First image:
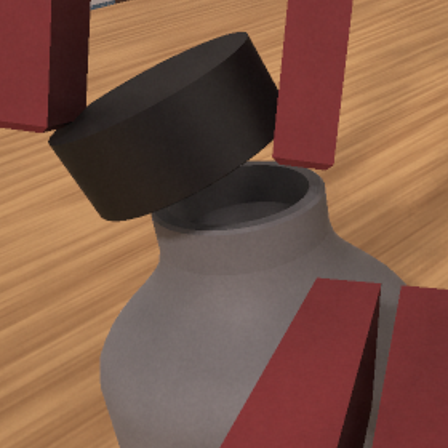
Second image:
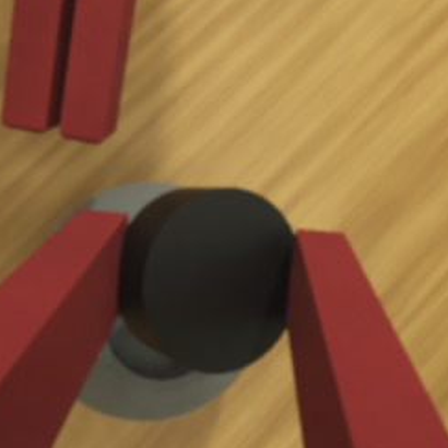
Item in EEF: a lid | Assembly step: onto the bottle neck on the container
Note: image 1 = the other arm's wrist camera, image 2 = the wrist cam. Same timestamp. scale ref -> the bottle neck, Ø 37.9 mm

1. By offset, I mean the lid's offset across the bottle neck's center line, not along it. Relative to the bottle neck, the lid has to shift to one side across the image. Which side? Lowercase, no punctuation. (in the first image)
right
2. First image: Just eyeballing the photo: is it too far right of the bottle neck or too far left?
It's too far left.
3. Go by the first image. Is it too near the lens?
Yes
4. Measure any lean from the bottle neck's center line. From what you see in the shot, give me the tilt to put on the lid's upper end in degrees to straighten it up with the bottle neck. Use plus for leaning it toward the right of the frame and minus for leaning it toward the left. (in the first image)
20°
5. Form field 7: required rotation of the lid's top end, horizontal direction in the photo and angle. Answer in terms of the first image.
Right, 20°
